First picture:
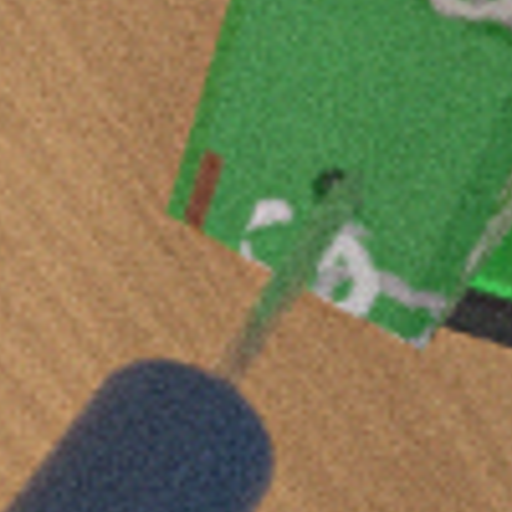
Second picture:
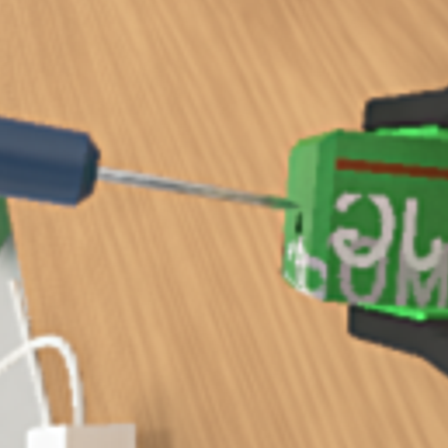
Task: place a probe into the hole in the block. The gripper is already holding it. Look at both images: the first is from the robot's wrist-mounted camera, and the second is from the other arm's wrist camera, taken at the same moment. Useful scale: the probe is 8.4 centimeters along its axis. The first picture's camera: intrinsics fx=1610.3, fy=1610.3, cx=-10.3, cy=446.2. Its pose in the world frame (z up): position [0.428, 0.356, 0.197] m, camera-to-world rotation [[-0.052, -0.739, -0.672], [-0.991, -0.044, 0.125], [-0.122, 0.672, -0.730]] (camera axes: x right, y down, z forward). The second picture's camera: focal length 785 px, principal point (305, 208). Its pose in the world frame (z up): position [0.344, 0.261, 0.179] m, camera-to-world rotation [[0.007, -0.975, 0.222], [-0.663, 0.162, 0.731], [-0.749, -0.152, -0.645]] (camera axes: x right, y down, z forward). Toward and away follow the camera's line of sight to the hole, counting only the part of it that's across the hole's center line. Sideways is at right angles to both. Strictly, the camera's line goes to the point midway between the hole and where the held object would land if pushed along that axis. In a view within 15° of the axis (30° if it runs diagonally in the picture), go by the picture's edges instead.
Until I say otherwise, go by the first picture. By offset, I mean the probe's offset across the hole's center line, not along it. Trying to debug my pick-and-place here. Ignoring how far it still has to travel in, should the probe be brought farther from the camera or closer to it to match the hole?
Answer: Farther
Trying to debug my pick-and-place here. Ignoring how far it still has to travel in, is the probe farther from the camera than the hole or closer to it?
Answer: Closer
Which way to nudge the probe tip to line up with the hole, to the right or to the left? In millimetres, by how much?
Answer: 0.2 mm left
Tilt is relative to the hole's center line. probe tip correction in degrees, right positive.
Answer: 4
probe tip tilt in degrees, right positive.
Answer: -4
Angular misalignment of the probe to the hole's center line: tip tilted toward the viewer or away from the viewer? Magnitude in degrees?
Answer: 6° away
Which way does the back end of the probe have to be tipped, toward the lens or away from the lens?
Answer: Away from the lens
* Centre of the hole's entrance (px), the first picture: (337, 193)
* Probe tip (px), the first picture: (361, 170)
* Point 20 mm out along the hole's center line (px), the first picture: (196, 357)
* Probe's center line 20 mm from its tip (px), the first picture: (256, 328)
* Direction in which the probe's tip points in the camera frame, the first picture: [0.45, -0.56, 0.69]
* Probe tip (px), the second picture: (300, 207)
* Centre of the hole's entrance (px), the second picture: (299, 225)
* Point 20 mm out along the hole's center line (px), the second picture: (162, 214)
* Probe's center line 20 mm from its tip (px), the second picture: (166, 184)
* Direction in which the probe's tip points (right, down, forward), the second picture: [0.93, 0.16, 0.34]
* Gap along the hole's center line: 0.2 mm
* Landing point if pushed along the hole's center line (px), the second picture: (301, 207)
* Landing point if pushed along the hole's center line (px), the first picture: (362, 169)
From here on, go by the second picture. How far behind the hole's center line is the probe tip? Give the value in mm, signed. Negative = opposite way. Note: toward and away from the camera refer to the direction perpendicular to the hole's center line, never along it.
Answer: -0.9
